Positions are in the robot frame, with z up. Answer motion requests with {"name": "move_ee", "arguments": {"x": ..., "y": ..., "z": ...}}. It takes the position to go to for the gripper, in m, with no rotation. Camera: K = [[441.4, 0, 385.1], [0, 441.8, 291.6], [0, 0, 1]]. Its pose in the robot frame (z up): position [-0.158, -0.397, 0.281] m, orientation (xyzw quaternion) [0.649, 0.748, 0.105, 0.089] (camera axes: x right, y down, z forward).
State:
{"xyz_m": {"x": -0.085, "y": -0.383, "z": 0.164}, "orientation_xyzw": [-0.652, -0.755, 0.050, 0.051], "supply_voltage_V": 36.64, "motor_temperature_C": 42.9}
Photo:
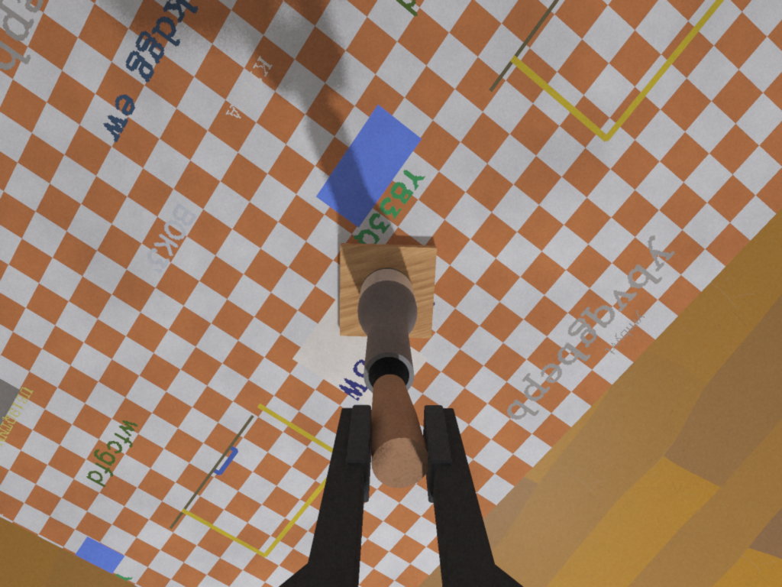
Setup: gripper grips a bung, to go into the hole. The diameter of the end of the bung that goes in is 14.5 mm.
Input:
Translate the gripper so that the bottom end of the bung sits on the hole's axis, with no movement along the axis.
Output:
{"name": "move_ee", "arguments": {"x": -0.088, "y": -0.384, "z": 0.164}}
